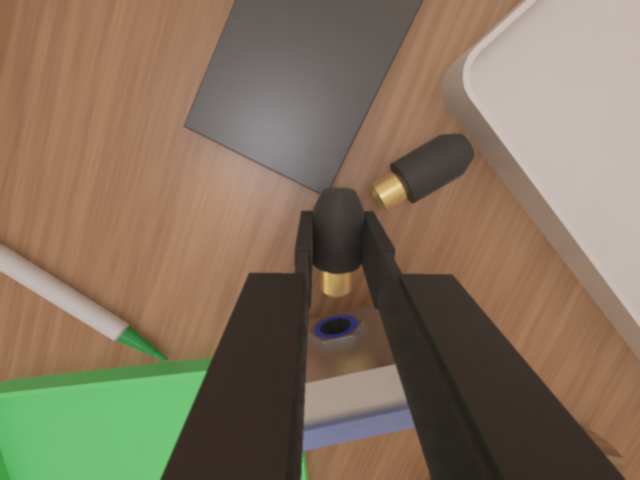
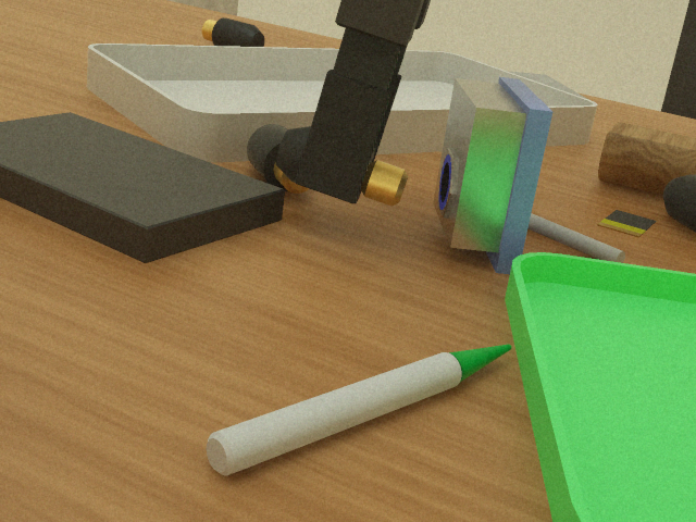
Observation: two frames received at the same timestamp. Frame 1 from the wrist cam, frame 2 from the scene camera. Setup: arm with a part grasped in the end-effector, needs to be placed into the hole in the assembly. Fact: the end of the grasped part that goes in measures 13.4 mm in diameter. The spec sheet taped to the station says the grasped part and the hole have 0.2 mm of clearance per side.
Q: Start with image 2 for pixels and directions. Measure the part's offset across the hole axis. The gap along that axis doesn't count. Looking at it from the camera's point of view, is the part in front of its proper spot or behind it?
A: behind

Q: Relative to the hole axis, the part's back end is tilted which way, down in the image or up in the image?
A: up

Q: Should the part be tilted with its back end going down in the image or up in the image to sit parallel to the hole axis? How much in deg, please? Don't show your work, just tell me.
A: down, 13°

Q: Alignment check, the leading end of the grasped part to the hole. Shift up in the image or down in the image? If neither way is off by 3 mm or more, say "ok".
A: up

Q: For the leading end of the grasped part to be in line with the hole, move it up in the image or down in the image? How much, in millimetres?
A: up, 4.1 mm

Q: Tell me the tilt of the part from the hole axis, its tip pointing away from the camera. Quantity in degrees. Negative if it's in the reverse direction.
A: -9

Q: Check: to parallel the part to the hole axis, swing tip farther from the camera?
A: yes

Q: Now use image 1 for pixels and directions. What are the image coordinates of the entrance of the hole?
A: [335, 326]

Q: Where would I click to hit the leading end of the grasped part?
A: [335, 291]

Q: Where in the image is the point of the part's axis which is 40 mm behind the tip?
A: [338, 202]

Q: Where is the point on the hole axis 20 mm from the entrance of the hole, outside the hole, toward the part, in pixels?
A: [326, 282]

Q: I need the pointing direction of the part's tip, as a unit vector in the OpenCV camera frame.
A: [-0.02, 0.94, 0.35]

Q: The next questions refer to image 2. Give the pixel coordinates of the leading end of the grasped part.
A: [403, 189]

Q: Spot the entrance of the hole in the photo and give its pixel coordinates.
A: [444, 182]

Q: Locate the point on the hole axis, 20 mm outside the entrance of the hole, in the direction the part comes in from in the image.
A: [386, 175]

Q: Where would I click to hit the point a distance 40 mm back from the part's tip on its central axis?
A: [294, 151]

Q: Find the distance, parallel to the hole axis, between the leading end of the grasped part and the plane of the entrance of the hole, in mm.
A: 13.1 mm

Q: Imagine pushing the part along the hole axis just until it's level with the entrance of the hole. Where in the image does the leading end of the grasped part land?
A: [441, 194]

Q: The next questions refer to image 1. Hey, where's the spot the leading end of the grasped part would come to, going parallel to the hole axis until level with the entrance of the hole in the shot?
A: [341, 319]
